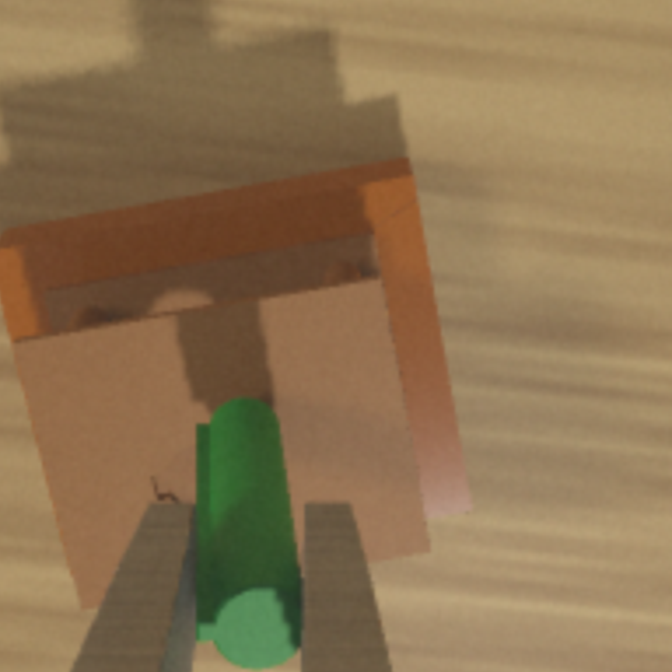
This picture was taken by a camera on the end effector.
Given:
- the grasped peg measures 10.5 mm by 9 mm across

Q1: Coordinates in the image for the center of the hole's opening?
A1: [203, 480]
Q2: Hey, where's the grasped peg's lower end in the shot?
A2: [243, 429]
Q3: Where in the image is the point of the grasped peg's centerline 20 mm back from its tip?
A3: [250, 515]
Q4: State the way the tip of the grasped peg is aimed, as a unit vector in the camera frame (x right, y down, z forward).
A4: [-0.10, -0.19, 0.98]
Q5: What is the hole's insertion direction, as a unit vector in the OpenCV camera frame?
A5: [0.00, -0.21, 0.98]
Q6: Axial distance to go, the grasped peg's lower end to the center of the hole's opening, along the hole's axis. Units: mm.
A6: 3 mm
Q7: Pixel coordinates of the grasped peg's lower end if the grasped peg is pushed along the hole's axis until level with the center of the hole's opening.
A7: [245, 418]
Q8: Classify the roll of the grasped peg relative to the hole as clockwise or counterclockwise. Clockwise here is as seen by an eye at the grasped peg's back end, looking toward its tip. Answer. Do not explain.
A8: clockwise
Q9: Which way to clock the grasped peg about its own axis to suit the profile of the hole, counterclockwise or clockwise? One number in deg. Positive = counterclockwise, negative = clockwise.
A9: +11
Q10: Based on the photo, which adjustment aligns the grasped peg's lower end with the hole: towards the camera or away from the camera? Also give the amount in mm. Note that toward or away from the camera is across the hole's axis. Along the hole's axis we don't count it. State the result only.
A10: away, 9 mm
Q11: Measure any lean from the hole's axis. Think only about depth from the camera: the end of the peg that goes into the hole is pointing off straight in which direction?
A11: Away from the camera
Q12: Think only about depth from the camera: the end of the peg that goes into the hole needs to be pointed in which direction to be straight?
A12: Toward the camera
